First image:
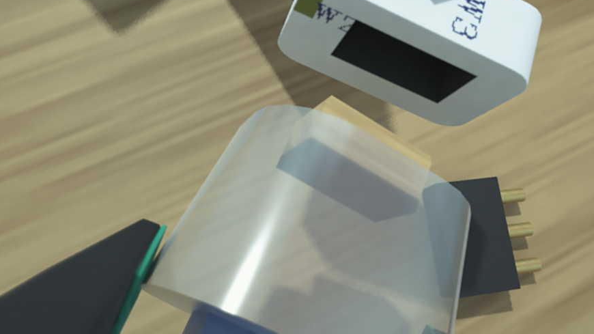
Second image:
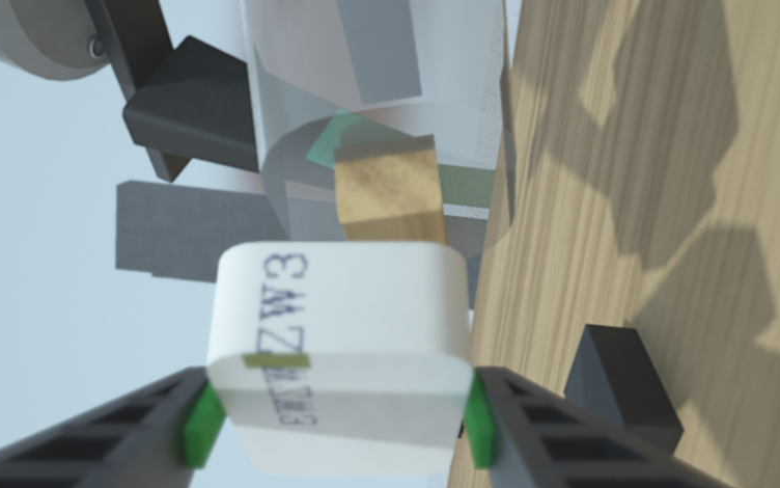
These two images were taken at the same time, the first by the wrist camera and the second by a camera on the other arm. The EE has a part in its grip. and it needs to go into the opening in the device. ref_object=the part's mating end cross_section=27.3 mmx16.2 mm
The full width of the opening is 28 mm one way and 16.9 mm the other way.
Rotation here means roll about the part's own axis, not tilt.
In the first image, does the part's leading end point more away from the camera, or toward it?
Away
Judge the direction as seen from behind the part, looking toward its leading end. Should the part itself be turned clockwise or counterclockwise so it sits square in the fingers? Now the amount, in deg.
8 degrees counterclockwise
